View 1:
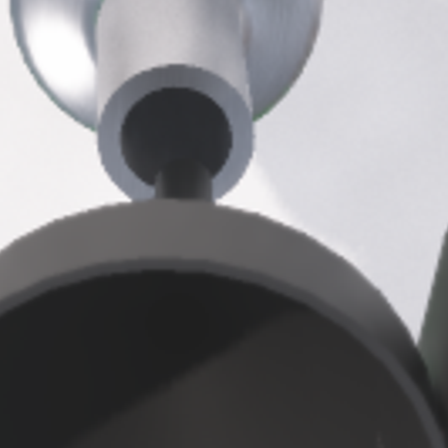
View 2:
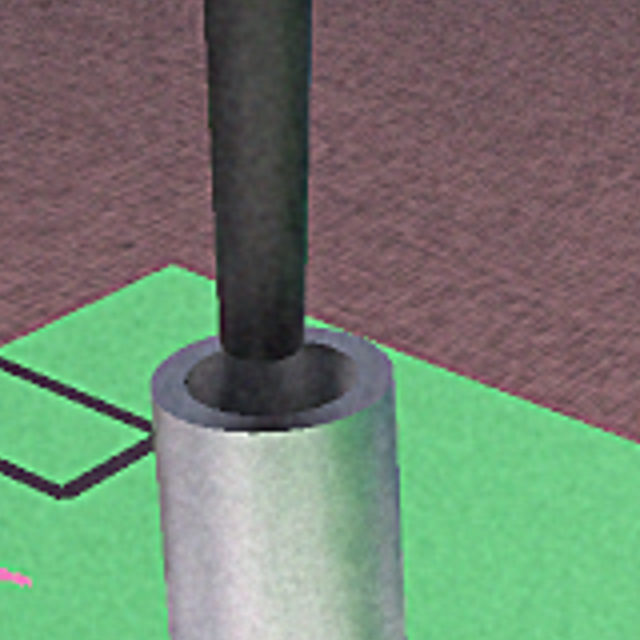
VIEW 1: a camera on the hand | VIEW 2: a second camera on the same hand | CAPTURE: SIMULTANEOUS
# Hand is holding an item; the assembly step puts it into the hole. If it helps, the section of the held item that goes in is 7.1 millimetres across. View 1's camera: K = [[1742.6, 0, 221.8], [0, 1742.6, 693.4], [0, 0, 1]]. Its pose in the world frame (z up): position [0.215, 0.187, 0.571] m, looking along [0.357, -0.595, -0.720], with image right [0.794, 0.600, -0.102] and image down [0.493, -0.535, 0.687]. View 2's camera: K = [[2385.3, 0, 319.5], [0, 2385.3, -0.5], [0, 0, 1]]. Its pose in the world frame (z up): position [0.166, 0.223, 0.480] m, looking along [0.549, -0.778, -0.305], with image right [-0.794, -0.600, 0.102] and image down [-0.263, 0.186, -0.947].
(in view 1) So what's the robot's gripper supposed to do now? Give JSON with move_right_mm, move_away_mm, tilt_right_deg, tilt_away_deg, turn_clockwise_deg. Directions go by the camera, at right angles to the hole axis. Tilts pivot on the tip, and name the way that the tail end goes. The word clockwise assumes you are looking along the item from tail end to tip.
{"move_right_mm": -0.5, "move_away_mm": -4.6, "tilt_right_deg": 3, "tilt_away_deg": 9, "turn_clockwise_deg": 0}
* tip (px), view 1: (184, 185)
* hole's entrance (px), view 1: (176, 140)
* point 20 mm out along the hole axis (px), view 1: (183, 247)
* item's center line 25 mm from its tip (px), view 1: (179, 286)
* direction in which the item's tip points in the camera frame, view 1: [0.00, -0.59, 0.80]
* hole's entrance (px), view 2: (271, 376)
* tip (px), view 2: (262, 338)
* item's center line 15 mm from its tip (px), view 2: (259, 135)
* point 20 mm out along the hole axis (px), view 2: (253, 78)
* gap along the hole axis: 0.6 mm
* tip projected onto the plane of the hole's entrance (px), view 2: (262, 346)
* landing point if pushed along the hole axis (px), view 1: (183, 182)
